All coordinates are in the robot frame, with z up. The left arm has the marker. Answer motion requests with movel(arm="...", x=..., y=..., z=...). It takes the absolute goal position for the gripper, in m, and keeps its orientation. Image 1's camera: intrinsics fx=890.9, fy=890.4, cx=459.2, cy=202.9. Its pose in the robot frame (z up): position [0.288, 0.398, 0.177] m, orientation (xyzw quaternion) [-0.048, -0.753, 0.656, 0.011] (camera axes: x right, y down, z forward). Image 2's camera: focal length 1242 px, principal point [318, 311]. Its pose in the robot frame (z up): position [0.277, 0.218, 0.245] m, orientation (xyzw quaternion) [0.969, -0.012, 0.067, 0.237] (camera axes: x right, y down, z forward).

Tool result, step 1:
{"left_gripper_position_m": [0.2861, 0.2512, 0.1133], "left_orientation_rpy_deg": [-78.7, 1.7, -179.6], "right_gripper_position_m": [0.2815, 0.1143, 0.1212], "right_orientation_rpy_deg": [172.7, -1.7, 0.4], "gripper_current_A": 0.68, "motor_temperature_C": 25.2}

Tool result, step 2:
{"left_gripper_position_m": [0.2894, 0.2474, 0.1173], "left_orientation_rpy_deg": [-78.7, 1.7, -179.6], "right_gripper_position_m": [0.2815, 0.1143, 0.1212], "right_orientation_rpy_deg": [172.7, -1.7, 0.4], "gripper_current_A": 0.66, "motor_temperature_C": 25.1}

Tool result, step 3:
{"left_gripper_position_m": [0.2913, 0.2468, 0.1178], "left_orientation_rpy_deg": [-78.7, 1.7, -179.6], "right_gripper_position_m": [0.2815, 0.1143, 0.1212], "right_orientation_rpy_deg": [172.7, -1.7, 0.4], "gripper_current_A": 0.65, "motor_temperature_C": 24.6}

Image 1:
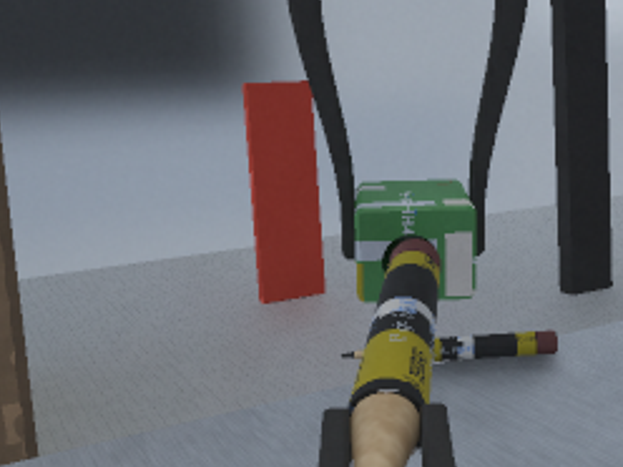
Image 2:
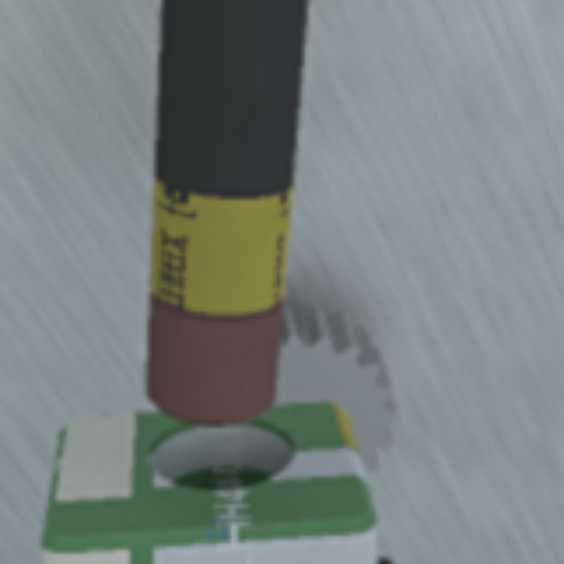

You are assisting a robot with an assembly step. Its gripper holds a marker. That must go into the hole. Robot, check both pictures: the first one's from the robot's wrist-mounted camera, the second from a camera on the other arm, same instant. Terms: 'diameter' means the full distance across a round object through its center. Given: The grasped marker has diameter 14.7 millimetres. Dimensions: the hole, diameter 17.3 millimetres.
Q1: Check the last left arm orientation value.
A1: [-78.7, 1.7, -179.6]
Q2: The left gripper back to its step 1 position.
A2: movel(arm="left", x=0.2861, y=0.2512, z=0.1133)
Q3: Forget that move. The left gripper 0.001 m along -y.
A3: movel(arm="left", x=0.2913, y=0.2458, z=0.1178)
